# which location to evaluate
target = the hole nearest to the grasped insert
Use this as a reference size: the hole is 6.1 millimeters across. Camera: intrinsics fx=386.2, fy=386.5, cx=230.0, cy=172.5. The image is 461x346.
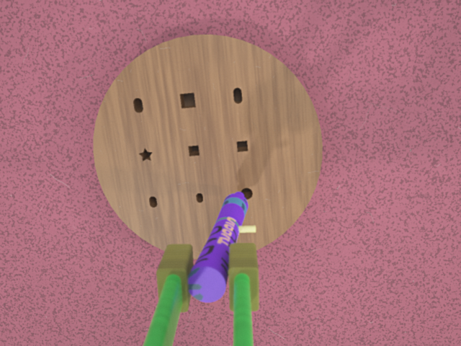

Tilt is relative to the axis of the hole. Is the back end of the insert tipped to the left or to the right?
left
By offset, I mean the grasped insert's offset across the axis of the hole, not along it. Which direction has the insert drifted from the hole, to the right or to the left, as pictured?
It has drifted to the left.
